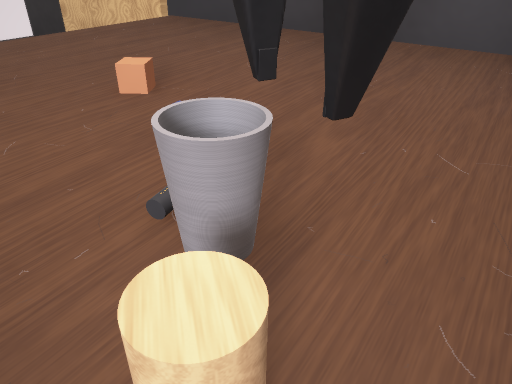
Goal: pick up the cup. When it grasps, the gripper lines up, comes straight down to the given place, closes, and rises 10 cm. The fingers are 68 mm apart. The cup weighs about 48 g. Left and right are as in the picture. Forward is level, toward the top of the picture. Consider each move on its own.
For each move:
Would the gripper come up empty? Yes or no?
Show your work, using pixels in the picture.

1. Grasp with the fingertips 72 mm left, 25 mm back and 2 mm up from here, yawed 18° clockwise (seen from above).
Open fingertips: (161, 86) and (155, 131)
Their height above the table: 92 mm
Way in: clear.
Between the pads: nothing. They close 7 mm short of it.
Answer: Yes

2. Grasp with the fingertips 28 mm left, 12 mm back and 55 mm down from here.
Open fingertips: (225, 165) and (274, 217)
Their height above the table: 36 mm
Way in: clear.
The fingers overlap it by 49 mm from their tips.
Width at the pads: 55 mm
Once gripped, the pads press on it about 5° from head-on.
Weight: about 48 g
Center of mass: (216, 188), 21 mm horizontally from the middle of where it's gripped
The pads can hold that.
Answer: No
